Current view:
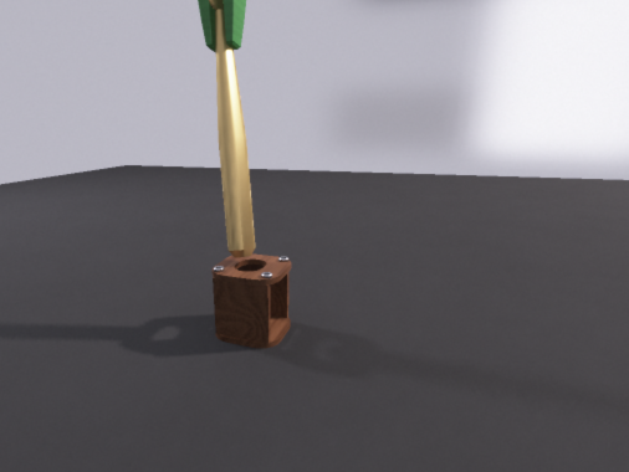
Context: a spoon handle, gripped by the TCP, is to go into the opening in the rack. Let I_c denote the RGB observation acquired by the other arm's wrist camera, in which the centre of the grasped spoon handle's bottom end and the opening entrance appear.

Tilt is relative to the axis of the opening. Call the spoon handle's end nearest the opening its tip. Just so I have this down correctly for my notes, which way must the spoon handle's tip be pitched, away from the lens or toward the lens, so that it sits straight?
Away

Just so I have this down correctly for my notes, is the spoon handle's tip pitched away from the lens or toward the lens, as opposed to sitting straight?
Toward

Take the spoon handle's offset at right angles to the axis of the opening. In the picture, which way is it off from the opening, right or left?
left

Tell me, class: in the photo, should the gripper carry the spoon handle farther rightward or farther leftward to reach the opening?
It should carry it farther rightward.

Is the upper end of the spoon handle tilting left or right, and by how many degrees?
Left, 3.3 degrees

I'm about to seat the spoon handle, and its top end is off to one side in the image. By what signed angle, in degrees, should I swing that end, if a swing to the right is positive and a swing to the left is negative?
3.3°
